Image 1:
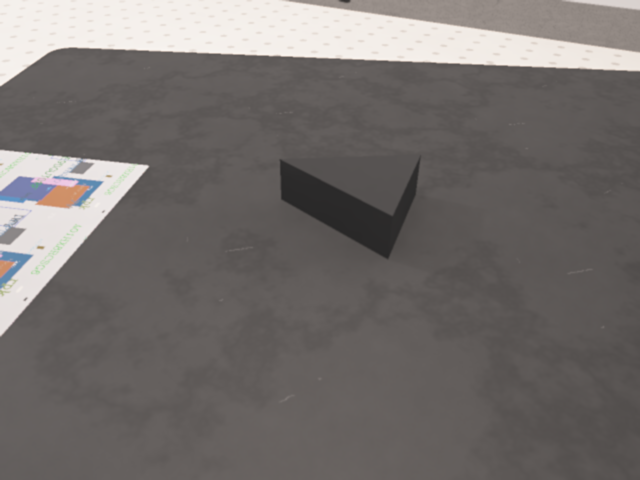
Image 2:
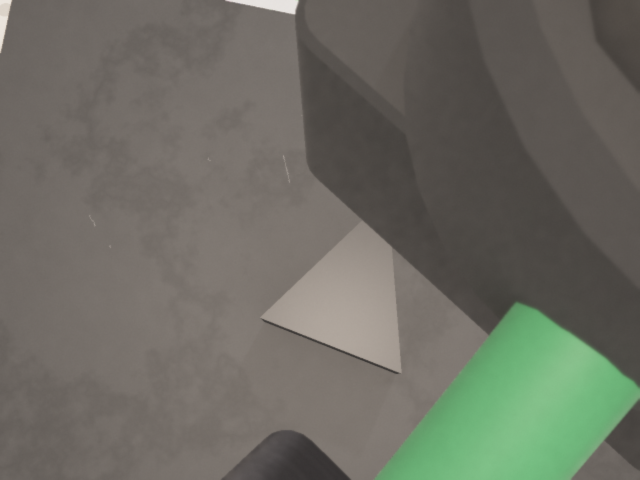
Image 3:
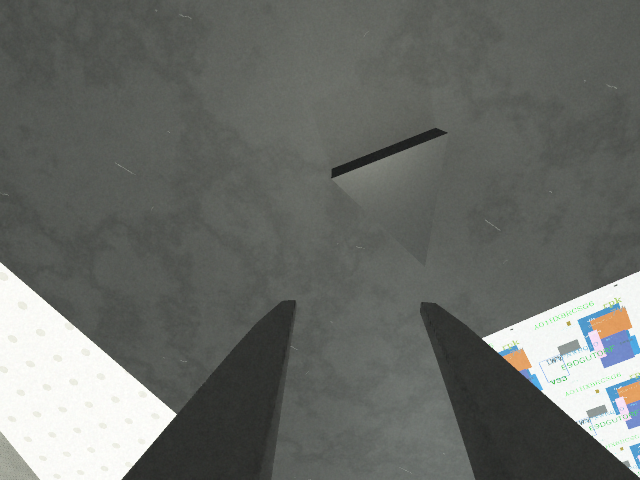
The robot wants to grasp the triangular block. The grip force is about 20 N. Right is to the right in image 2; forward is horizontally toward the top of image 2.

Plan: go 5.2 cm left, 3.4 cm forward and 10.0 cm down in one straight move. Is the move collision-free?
No.
